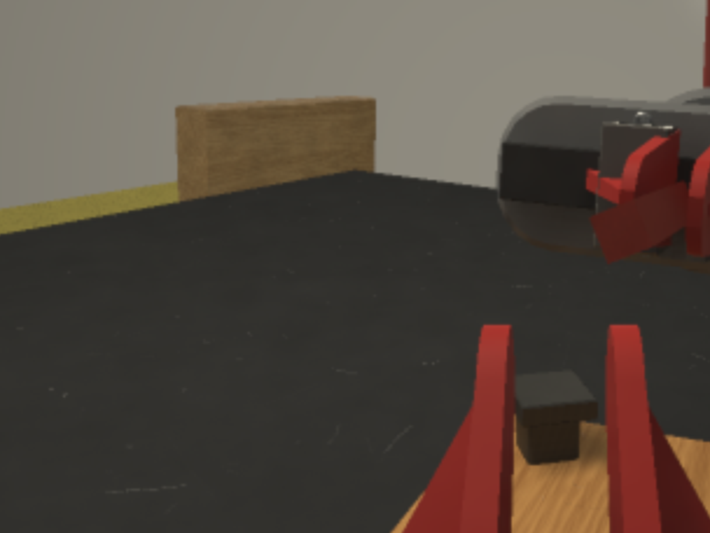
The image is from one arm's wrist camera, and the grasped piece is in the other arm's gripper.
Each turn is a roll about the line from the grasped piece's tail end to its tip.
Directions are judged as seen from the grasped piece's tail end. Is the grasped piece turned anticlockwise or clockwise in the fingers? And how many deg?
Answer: Clockwise, 27 deg

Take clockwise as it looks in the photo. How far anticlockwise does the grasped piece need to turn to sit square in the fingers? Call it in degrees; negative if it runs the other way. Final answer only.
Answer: -27

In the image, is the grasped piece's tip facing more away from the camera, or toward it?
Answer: Toward
